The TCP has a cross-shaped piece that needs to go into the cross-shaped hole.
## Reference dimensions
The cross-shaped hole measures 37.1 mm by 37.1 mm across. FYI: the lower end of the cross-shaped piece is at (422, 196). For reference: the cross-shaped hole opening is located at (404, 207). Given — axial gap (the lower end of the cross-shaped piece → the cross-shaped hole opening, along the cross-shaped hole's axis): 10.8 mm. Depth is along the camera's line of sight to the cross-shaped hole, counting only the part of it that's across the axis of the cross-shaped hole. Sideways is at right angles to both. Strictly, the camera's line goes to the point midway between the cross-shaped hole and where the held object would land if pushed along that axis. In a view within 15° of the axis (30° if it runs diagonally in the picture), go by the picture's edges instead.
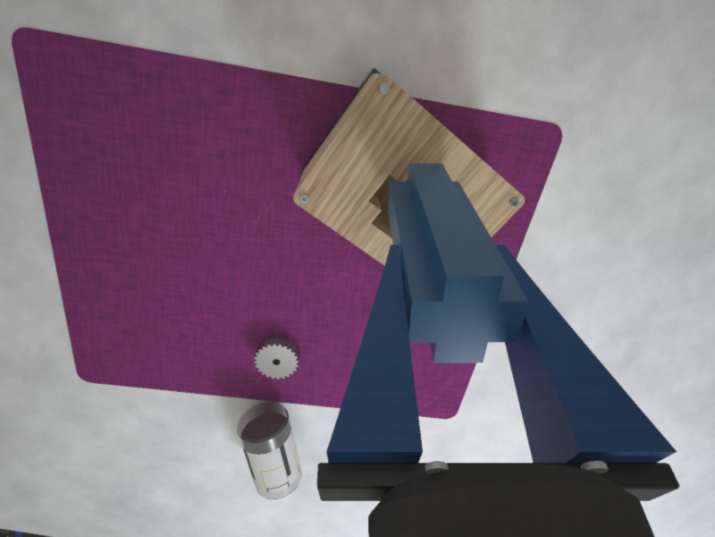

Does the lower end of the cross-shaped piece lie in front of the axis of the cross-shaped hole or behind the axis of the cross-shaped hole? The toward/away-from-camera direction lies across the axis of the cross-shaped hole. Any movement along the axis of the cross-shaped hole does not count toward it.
In front

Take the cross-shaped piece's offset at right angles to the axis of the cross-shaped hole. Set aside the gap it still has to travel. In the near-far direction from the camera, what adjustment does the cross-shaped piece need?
Move it farther from the camera.
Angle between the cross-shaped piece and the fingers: 15°
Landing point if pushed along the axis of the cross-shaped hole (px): (419, 190)

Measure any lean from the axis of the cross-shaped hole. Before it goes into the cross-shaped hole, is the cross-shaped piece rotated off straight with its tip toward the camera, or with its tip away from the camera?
It's rotated with its tip toward the camera.

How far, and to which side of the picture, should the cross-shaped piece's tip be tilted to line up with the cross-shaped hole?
4° to the left

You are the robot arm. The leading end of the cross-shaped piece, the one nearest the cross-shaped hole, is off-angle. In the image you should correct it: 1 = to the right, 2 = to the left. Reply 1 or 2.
2
